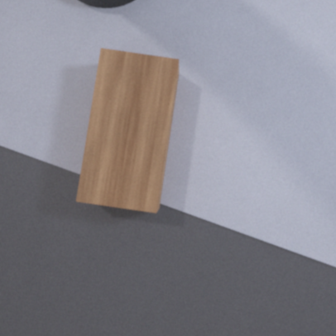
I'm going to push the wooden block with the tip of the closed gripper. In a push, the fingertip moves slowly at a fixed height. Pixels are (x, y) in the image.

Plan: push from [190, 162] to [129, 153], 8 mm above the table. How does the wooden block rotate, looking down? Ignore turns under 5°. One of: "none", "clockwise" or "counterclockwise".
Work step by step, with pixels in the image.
In the image, it goes mostly left.
The center of mass is at [131, 132].
The push's line passes below the center of mass.
Pushing left, below the center of mass, turns it clockwise.
Answer: clockwise
